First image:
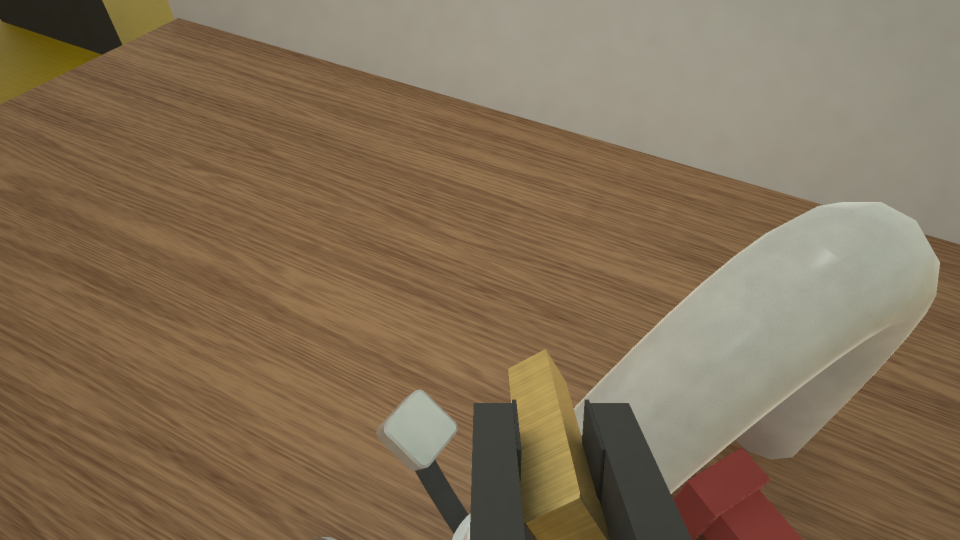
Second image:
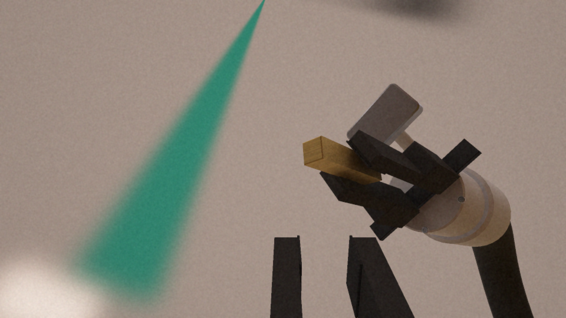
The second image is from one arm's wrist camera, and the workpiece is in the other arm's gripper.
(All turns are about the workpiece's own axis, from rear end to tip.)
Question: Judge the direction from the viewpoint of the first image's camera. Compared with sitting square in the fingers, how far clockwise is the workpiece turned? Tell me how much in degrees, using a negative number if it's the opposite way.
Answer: -31

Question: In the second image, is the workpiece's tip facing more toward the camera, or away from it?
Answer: Toward

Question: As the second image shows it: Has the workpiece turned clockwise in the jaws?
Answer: Yes

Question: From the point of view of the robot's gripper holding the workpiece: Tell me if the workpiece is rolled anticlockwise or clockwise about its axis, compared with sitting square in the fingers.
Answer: Anticlockwise
